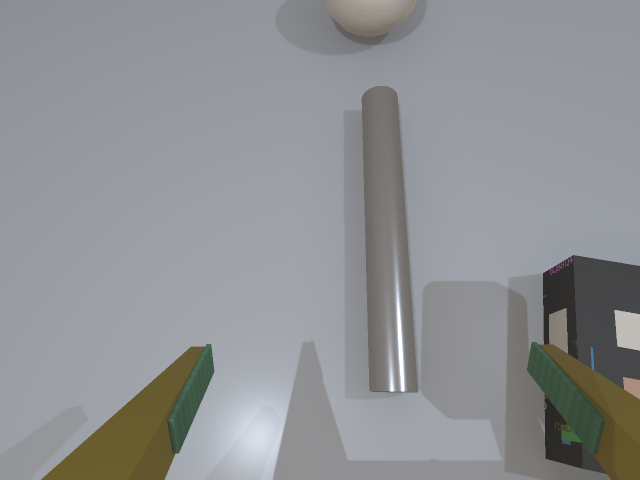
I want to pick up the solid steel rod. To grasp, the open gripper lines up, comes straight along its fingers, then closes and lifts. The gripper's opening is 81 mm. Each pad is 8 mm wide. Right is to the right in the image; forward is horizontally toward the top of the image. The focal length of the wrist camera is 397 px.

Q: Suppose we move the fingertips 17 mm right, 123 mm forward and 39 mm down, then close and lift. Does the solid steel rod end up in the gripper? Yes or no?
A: No
